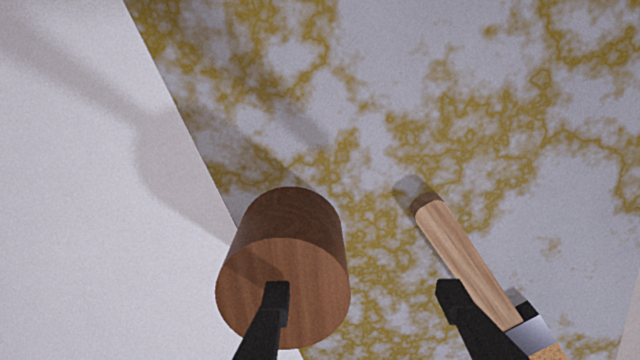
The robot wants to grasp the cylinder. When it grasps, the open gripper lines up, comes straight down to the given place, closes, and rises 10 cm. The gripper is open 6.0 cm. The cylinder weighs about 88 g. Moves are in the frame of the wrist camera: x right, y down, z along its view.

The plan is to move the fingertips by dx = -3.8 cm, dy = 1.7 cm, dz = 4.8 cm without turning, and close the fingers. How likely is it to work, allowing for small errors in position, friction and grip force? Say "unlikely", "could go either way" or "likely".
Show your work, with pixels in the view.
Open fingertips: (227, 294) and (337, 292)
Their height above the table: 2.0 cm
Way in: clear.
The fingers overlap it by 3.6 cm from their tips.
They meet a corner or a slope.
That's too steep for friction to hold.
Answer: unlikely

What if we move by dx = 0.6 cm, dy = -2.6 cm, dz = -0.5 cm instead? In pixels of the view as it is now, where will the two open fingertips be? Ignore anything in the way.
(303, 227) and (453, 226)
